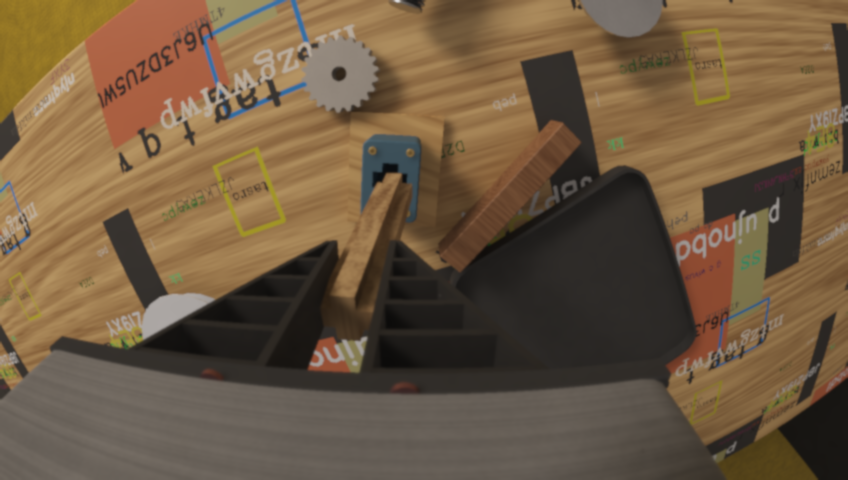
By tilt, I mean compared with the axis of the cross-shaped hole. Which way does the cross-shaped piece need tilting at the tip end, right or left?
Left
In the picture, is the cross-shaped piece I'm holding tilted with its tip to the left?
No
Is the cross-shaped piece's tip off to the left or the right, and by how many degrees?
The right, 5.9°
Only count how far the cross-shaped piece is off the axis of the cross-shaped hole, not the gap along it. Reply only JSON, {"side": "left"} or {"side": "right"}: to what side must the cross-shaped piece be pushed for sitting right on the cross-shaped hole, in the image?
{"side": "left"}
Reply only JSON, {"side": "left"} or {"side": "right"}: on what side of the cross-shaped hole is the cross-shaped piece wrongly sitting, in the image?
{"side": "right"}
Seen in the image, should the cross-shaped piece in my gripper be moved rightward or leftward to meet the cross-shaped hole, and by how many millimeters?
Leftward, 3.8 mm
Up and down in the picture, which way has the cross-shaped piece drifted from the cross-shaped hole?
Down
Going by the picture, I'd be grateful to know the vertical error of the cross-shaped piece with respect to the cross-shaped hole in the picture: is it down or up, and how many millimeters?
Down, 0.8 mm
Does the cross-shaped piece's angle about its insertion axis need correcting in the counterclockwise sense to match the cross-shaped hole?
No.
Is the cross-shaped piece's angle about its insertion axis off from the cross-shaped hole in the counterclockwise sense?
Yes.
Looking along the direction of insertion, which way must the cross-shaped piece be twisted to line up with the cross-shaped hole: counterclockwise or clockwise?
clockwise
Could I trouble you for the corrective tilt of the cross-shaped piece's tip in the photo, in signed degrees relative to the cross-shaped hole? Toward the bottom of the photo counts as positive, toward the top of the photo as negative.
+10.0°
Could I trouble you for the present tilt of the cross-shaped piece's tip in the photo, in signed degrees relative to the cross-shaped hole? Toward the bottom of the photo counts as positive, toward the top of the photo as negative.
-10.0°
